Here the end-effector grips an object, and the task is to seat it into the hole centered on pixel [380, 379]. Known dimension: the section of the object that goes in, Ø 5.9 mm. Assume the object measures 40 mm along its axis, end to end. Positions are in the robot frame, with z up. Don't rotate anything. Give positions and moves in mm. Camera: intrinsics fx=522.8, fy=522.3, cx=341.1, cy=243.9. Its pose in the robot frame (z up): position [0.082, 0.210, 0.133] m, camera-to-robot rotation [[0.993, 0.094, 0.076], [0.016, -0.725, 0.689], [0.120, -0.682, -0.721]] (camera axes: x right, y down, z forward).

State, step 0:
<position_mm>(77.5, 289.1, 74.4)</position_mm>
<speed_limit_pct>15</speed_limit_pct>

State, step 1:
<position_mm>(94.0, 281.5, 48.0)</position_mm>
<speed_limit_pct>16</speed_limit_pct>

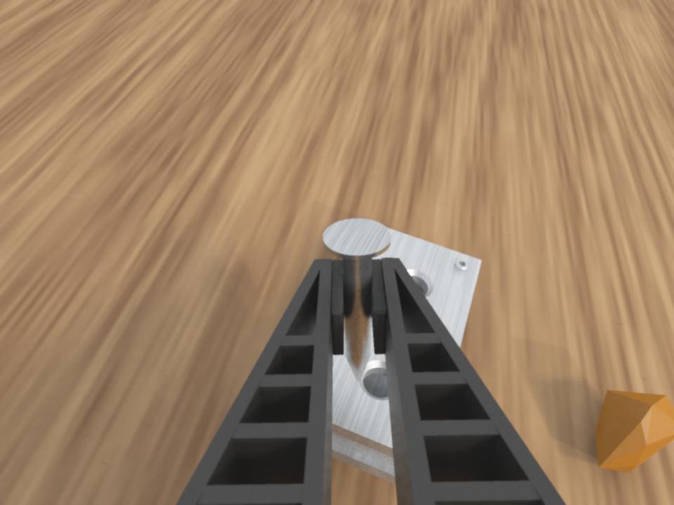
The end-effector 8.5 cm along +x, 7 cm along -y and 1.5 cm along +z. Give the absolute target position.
(179.0, 211.5, 63.0)
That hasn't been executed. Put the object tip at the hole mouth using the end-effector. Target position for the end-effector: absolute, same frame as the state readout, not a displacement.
(100.6, 285.9, 41.3)
